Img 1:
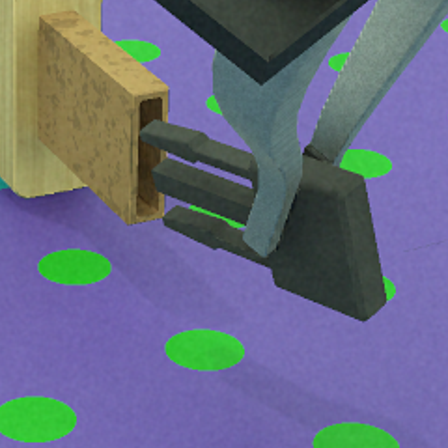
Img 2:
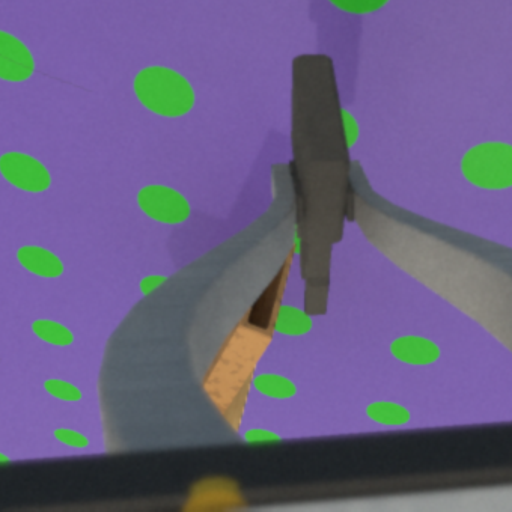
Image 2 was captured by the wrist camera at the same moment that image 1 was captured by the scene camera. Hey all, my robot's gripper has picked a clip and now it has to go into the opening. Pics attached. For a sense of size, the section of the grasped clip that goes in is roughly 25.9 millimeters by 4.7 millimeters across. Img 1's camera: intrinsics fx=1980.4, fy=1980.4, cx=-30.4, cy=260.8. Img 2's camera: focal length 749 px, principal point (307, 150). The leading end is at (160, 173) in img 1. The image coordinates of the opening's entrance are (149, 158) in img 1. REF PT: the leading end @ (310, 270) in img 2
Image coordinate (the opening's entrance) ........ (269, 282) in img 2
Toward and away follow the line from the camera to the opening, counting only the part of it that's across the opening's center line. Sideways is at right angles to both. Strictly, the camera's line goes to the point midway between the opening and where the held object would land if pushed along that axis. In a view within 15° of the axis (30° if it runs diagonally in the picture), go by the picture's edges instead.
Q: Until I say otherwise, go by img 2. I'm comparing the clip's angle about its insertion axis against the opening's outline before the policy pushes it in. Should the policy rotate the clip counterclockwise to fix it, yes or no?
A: No.

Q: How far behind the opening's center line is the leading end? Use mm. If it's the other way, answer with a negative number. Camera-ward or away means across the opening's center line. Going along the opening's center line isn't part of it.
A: -3.3

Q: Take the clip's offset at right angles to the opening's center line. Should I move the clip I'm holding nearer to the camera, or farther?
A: I should move it farther.

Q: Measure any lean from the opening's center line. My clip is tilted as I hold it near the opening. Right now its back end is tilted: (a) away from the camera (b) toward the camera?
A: b

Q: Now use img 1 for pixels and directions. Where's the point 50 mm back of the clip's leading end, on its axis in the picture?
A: (361, 249)

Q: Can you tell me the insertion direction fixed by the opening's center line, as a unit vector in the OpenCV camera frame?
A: [-0.38, -0.44, 0.81]

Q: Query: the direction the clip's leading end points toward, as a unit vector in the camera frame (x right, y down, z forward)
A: [-0.65, -0.30, 0.70]

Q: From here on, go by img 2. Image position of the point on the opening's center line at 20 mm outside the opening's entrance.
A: (297, 234)

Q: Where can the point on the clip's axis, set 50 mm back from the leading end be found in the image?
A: (319, 108)

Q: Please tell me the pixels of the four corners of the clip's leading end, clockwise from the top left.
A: (296, 230), (315, 229), (326, 314), (304, 315)

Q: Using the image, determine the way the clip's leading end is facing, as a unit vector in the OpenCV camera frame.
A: [-0.03, 0.69, 0.72]

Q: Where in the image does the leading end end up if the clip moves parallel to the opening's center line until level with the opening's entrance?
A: (287, 306)

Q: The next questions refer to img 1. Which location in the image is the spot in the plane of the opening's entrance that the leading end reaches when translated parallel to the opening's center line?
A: (124, 141)

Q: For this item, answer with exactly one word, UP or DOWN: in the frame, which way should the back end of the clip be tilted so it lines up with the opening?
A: DOWN

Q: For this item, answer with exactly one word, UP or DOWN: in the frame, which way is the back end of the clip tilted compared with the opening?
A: UP

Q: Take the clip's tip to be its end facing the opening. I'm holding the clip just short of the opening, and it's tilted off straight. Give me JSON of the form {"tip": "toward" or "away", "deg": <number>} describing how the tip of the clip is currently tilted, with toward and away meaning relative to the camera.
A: {"tip": "toward", "deg": 10.0}

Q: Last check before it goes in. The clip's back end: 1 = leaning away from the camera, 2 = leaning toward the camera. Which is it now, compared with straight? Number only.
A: 1

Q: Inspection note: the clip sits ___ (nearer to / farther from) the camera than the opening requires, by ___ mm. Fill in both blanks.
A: Nearer to, 7.5 mm

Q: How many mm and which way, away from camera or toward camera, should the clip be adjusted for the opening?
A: 7.5 mm away from the camera.
